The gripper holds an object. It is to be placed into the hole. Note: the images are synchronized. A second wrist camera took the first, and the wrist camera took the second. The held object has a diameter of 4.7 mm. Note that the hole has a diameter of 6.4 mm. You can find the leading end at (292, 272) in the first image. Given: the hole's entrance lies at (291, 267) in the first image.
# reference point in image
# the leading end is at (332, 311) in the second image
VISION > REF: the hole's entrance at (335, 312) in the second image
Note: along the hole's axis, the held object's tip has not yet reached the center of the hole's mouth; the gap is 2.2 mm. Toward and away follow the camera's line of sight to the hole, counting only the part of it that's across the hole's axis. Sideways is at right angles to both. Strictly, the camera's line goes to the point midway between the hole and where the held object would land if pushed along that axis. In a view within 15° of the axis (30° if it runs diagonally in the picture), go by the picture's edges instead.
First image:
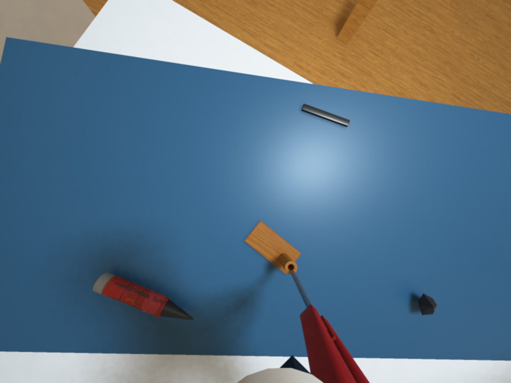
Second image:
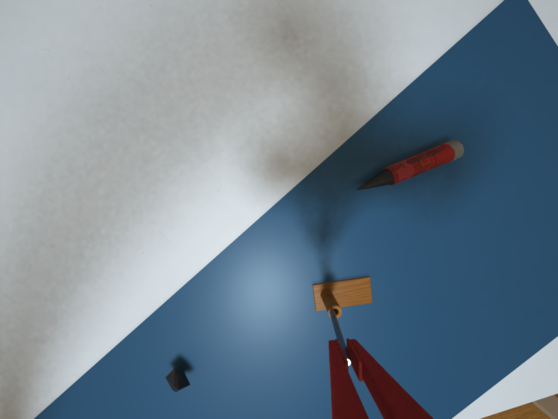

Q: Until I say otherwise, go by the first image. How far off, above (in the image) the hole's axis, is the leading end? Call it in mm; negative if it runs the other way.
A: -3.8
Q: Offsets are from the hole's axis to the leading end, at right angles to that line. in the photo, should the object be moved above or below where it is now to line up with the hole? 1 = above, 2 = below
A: 1
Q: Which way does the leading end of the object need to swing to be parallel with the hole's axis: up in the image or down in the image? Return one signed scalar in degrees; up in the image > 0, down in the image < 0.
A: -12
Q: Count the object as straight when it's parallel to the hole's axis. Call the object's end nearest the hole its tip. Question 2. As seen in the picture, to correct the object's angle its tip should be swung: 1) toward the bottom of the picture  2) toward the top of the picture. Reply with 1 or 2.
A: 1
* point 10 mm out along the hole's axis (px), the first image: (294, 271)
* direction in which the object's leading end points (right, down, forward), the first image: [-0.08, -0.14, 0.99]
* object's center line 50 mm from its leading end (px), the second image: (342, 346)
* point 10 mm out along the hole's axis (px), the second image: (338, 319)
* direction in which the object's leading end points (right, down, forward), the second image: [0.12, 0.05, 0.99]
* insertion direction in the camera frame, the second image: [-0.03, -0.10, 0.99]
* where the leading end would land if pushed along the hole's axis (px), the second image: (331, 310)
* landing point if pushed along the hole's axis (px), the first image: (292, 271)
